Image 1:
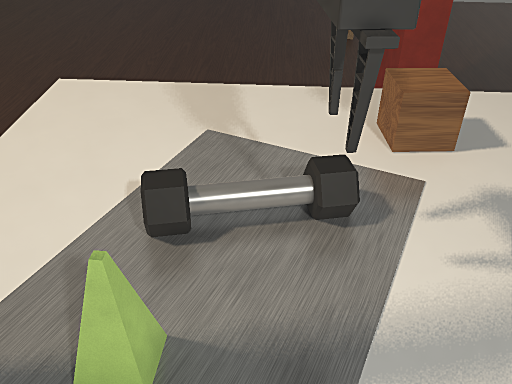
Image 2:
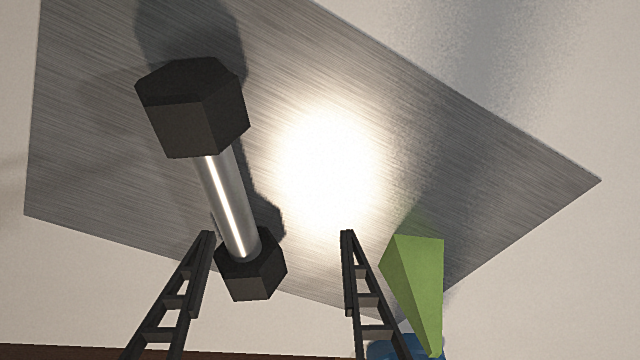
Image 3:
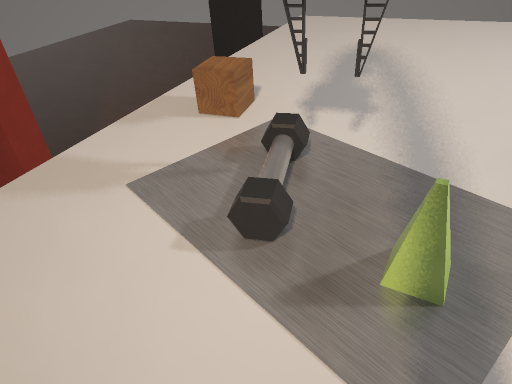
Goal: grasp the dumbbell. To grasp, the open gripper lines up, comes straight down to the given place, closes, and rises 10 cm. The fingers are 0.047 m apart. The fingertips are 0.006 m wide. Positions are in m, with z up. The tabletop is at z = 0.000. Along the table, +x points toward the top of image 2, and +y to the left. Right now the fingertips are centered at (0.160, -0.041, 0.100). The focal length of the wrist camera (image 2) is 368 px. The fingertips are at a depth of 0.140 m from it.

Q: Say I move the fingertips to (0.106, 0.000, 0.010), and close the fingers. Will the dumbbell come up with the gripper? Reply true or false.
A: true
